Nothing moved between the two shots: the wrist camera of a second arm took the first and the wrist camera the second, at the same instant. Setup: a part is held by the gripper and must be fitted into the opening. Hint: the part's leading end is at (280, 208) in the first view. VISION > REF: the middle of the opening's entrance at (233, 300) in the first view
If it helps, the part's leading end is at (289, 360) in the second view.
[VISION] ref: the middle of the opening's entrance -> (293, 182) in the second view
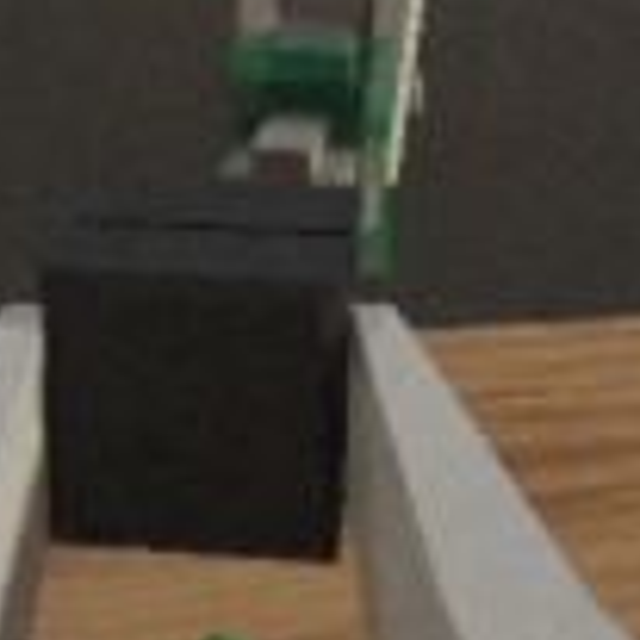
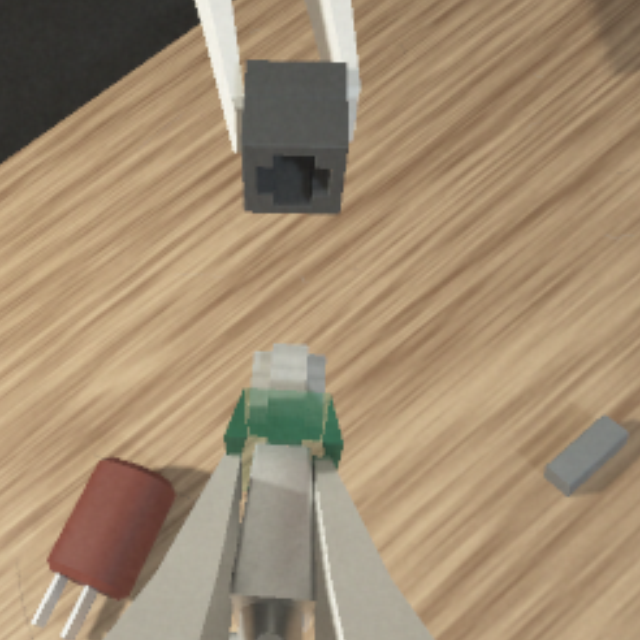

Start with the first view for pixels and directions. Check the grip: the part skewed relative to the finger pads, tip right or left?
Left
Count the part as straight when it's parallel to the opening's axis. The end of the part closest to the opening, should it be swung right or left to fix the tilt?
It should be swung right.
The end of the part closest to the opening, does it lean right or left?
It leans left.
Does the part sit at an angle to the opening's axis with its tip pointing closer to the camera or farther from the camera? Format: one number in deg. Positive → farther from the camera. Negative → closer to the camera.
0.8
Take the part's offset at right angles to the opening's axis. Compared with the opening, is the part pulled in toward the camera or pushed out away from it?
Pushed out
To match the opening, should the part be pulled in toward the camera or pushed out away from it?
Pulled in
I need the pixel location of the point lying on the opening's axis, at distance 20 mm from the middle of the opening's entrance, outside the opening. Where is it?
(261, 223)
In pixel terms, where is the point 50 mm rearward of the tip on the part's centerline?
(337, 92)
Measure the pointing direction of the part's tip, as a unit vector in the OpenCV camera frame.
[-0.19, 0.23, -0.95]
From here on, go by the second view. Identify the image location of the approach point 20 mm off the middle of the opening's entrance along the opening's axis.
(291, 264)
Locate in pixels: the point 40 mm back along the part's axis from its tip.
(274, 583)
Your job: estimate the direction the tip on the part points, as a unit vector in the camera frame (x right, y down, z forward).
[0.07, -0.89, 0.45]
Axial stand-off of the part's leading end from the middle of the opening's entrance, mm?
38.1 mm
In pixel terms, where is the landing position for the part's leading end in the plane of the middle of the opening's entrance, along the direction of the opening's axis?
(293, 196)
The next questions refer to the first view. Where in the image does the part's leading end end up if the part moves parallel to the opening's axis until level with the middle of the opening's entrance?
(231, 349)
